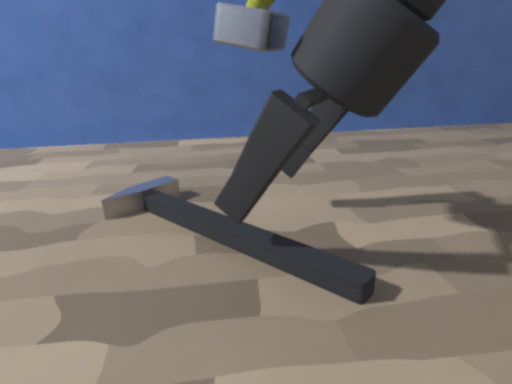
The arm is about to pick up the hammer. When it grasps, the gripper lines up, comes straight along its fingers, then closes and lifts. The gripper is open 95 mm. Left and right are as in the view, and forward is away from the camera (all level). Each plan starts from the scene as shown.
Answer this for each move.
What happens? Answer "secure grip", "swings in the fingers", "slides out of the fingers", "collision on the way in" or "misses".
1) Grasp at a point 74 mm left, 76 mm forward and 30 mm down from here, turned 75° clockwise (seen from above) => collision on the way in
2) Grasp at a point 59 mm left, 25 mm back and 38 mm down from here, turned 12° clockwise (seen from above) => collision on the way in
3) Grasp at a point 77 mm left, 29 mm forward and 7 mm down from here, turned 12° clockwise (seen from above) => misses
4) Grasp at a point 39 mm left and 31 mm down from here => swings in the fingers
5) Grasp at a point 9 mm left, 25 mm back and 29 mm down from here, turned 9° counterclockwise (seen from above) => swings in the fingers
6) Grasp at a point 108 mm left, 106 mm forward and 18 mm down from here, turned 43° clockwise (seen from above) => slides out of the fingers
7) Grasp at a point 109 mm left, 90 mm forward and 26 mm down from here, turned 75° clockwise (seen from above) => secure grip
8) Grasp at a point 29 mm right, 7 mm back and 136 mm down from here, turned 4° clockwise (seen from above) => collision on the way in
